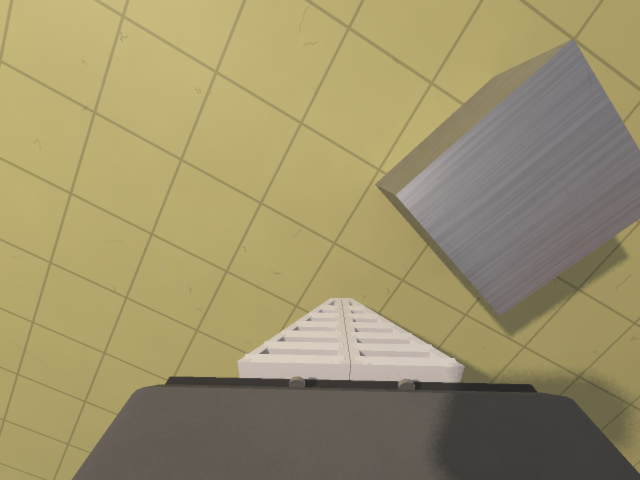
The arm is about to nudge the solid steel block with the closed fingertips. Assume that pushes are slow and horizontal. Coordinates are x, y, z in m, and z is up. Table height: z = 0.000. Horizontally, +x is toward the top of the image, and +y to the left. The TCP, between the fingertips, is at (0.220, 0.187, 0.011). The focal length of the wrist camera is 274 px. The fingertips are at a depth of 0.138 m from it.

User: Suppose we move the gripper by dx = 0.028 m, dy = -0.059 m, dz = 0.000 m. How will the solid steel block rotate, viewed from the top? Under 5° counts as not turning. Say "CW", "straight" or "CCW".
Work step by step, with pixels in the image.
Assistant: The push goes from (340, 305) to (466, 254).
In the image, it goes mostly right.
The center of mass is at (496, 190). Projected to the push's height, it's at (484, 188).
The push's line passes below the center of mass.
Pushing right, below the center of mass, turns it counterclockwise.
Answer: CCW
